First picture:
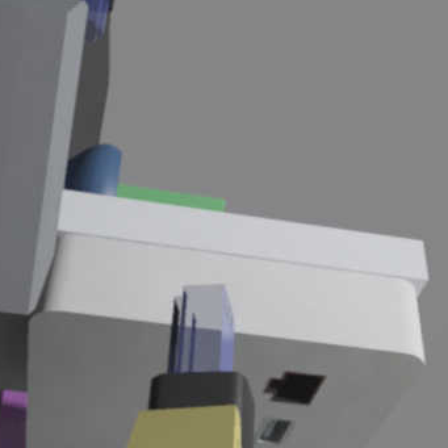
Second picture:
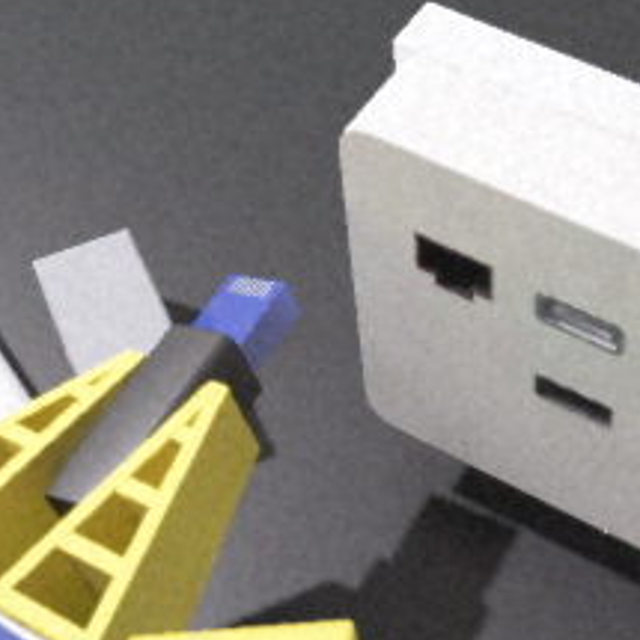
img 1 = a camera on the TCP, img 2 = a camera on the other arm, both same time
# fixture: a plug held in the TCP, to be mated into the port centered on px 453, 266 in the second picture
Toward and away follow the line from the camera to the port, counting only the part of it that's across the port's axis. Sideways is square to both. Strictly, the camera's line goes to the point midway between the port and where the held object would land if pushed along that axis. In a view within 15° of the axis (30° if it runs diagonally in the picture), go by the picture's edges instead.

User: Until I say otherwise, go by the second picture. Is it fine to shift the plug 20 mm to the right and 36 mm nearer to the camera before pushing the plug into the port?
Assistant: Not yet. Swing the plug's back end 3 degrees to the left, pivoting on its leading end. Turn it 19 degrees clockwise, as seen from its back end. Then make that move, and push it straight in.

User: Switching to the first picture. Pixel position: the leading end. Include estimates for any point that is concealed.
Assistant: [210, 301]

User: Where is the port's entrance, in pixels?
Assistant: [297, 388]

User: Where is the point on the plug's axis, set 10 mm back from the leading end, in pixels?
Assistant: [206, 358]

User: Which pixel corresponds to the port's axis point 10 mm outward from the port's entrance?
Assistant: [298, 436]

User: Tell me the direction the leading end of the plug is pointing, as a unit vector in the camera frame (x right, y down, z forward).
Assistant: [0.02, -0.78, 0.62]

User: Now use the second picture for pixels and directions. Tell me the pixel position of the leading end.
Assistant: [266, 291]

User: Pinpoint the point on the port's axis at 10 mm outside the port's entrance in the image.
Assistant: [418, 313]

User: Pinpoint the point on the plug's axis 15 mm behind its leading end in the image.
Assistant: [218, 356]

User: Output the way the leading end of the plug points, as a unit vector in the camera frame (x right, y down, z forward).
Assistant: [0.46, -0.72, 0.51]

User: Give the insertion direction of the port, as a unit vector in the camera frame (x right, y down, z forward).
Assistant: [0.52, -0.70, 0.49]

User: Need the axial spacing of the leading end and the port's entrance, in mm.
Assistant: 4

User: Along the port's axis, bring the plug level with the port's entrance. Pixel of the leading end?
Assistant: [279, 275]

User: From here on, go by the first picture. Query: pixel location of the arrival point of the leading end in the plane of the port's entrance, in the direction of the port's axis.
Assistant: [211, 281]

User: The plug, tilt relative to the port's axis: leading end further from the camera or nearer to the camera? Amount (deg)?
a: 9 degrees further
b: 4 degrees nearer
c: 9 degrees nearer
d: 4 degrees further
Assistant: b

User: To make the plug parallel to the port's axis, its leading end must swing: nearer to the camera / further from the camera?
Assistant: Further

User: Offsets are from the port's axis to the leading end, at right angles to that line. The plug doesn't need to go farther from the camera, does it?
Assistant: Yes, it does.

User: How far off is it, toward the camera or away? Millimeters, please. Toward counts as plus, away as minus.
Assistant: +38 mm
